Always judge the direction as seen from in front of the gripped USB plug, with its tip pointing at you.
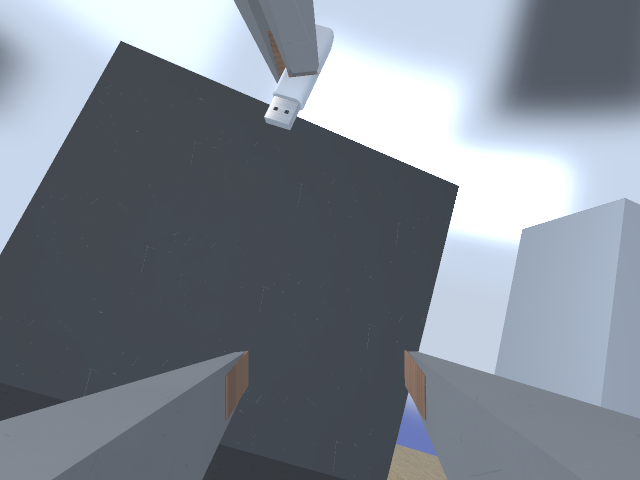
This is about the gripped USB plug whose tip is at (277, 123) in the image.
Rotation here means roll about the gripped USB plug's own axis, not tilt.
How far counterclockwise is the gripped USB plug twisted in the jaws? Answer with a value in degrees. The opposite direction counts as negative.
20.6
